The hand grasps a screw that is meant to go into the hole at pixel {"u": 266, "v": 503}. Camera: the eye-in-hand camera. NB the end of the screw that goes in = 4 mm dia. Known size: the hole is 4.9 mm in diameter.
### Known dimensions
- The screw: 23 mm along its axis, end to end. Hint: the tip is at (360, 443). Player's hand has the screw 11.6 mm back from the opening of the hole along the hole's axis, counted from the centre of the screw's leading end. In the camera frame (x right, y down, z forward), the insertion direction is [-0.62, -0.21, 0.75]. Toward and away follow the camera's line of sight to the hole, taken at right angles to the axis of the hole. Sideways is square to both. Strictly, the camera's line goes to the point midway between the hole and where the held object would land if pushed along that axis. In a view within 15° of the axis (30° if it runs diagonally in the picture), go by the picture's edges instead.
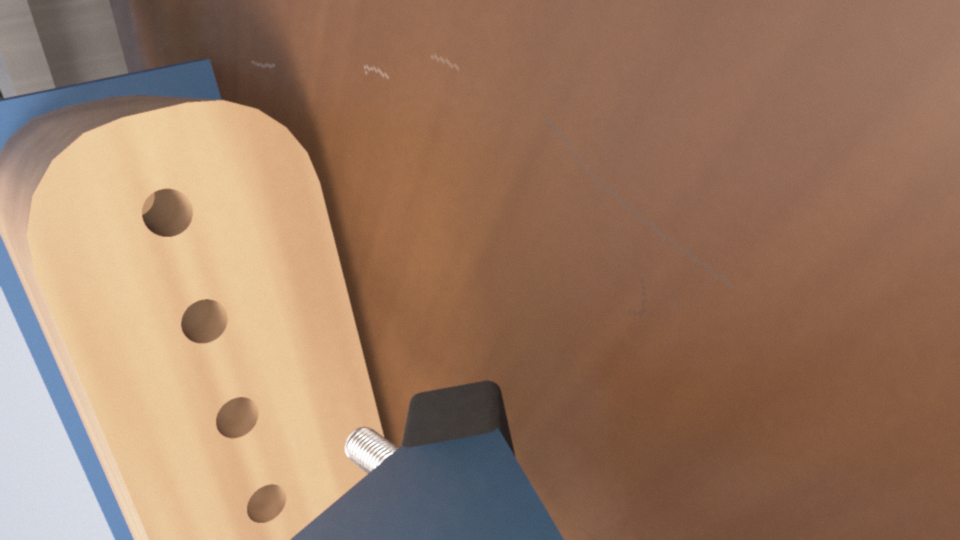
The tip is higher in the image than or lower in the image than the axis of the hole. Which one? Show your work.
Tip at (360, 443), hole at (266, 503)
Gap along the axis ≈ 11.6 mm
Pushed straight in, it lands at (313, 407)
Its miss has a component of 102.3 px up in the image
Scale that way ≈ 8.86 px/mm
Offset = 102.3 / 8.86 = 11.5 mm
Final answer: Higher

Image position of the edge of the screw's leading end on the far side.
(371, 454)

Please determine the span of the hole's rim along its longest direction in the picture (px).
45 px

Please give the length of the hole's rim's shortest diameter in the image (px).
33 px

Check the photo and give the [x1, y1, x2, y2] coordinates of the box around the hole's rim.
[246, 484, 286, 523]

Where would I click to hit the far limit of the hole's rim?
(279, 514)

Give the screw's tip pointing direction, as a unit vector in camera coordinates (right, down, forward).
[-0.57, -0.16, 0.81]
